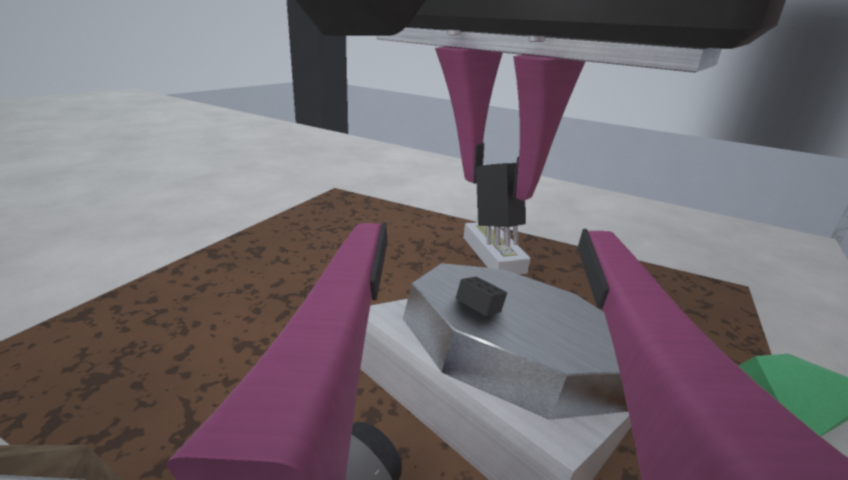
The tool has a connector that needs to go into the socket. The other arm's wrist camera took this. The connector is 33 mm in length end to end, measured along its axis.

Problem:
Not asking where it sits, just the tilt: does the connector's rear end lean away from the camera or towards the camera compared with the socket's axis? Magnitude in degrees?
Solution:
Away, 3°
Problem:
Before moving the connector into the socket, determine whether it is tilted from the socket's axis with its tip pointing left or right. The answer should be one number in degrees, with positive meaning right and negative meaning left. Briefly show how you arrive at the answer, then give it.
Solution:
Tip at (502, 244)
30 mm back along its center line: (500, 171)
If it were straight, that would be at (523, 174)
The difference has a component of 23.8 px left
At about 2.51 px/mm, that's 23.8 / 2.51 = 9.5 mm
Its rear end leans asin(9.5 / 30) = 18° that way, so its tip points right
Answer: 18
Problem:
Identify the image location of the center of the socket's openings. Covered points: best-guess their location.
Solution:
(484, 285)
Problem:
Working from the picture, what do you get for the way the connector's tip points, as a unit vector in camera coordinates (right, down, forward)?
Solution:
[0.06, 0.99, 0.13]
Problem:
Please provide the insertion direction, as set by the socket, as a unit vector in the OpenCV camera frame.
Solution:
[-0.24, 0.94, 0.25]
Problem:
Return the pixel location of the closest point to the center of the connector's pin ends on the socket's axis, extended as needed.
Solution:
(496, 244)
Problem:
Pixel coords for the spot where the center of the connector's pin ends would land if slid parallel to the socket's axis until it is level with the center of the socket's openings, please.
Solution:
(490, 284)
